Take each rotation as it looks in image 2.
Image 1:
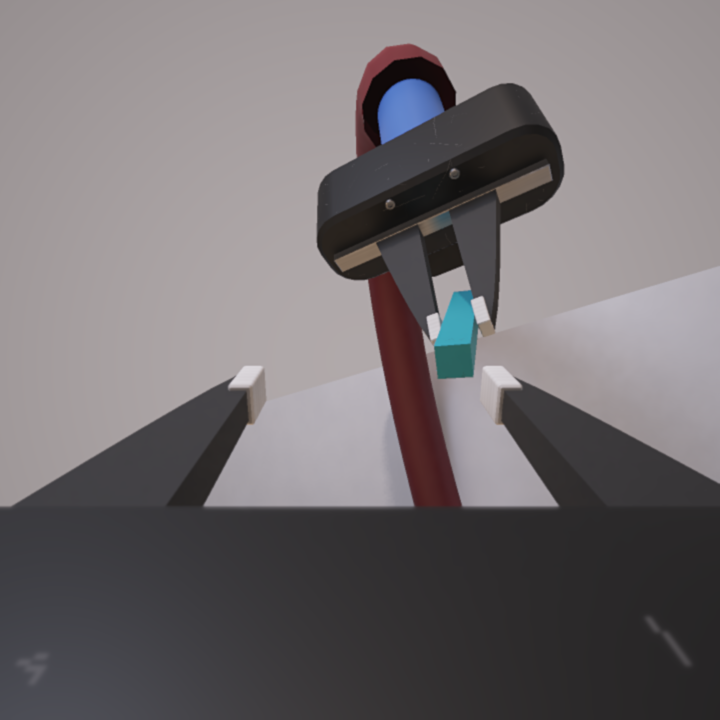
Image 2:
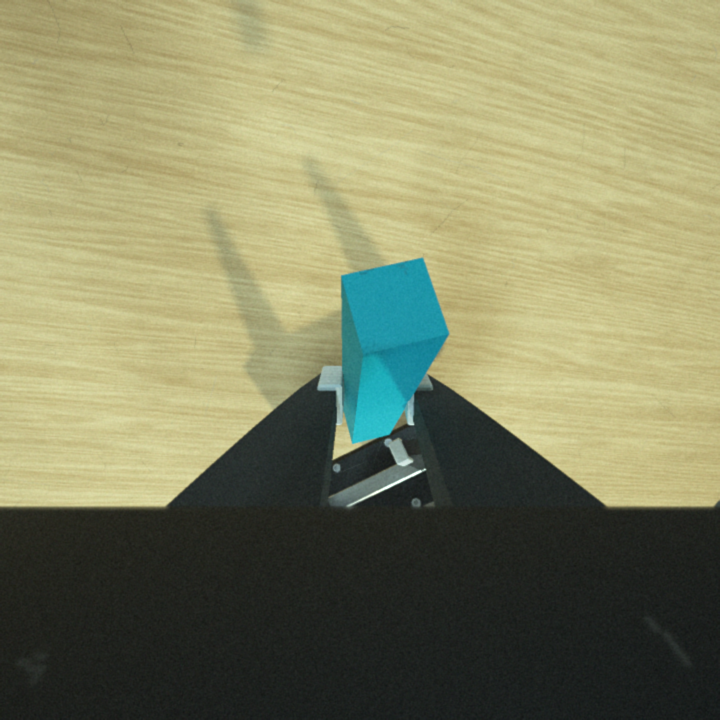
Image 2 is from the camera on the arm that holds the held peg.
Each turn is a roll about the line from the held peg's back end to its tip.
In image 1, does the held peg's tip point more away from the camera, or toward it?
toward

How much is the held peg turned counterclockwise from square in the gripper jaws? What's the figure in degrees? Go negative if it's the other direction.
15

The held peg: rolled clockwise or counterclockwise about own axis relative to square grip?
counterclockwise
